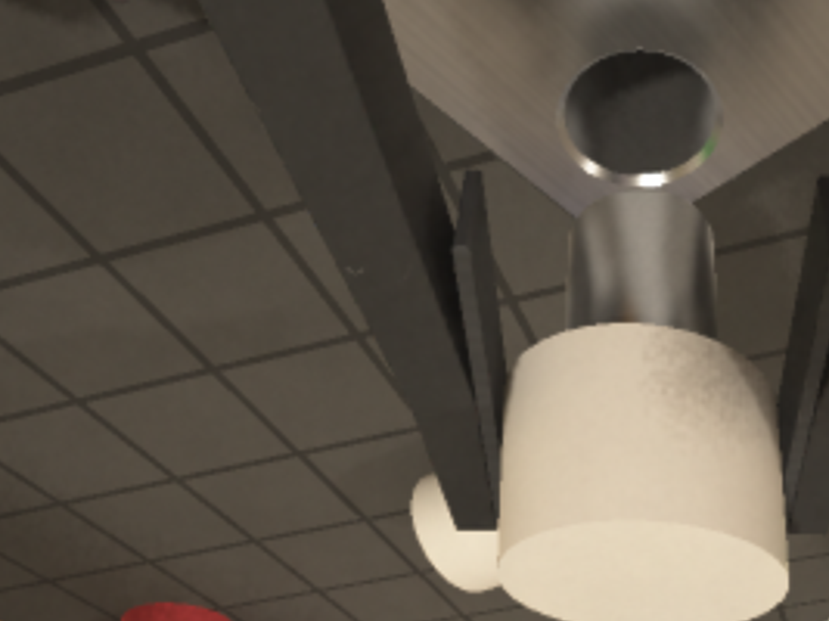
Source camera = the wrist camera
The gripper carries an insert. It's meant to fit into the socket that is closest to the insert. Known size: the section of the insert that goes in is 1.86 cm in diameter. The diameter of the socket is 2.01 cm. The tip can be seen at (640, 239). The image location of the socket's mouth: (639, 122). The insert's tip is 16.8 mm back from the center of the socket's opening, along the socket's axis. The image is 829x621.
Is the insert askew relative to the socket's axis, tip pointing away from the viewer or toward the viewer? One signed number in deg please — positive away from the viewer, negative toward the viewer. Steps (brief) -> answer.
If it were straight, the insert would be seen about 48° from end-on
It's seen about 49° from end-on
Its rear end leans 49 - 48 = 1° away from the viewer, so its tip points toward the viewer
Answer: -1

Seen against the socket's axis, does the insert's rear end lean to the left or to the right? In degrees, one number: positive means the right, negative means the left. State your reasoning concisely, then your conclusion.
Tip at (640, 239)
30 mm back along its center line: (643, 444)
If it were straight, that would be at (641, 441)
The difference has a component of 2.3 px to the right
At about 8.52 px/mm, that's 2.3 / 8.52 = 0.3 mm
Its rear end leans asin(0.3 / 30) = 1° that way, so its tip points to the left
Answer: 1

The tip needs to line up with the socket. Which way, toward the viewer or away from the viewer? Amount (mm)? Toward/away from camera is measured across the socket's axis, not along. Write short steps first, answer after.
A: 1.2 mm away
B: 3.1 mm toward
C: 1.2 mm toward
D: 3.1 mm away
Tip at (640, 239), socket at (639, 122)
Gap along the axis ≈ 16.8 mm
Pushed straight in, it lands at (640, 141)
Its miss has a component of 18.6 px away from the viewer
Scale that way ≈ 6.08 px/mm
Offset = 18.6 / 6.08 = 3.1 mm
Answer: B
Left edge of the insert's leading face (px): (571, 240)
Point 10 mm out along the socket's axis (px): (640, 180)
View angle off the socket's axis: 42°
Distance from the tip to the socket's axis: 3.1 mm
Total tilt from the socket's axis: 2°
